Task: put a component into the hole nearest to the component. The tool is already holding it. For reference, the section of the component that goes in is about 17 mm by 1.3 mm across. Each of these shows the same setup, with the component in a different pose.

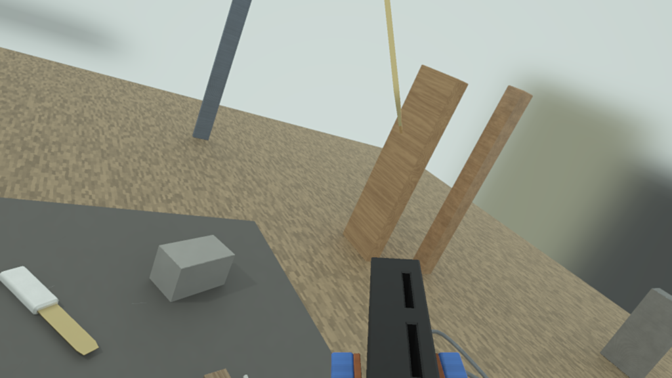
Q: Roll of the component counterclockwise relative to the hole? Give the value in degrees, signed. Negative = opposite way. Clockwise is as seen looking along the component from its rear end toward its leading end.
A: -3
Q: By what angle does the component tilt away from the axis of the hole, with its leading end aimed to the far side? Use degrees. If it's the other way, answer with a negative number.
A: -21
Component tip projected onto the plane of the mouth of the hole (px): (390, 294)

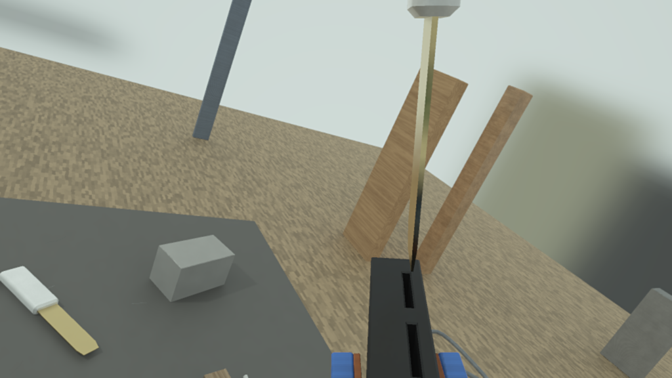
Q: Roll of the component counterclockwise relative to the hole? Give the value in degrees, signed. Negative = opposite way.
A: 0
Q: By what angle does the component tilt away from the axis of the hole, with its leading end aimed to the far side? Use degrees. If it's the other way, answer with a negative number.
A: 0
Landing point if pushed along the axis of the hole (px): (407, 288)
